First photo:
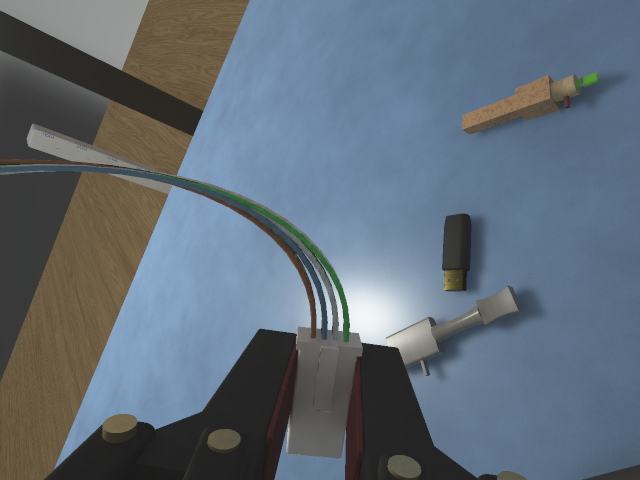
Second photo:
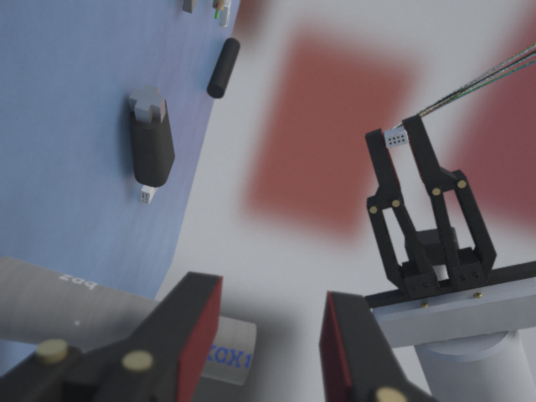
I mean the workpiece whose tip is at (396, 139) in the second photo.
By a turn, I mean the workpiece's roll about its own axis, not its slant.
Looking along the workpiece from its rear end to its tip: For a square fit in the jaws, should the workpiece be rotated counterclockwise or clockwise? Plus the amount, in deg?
Clockwise, 6°
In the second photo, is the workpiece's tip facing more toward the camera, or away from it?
Toward
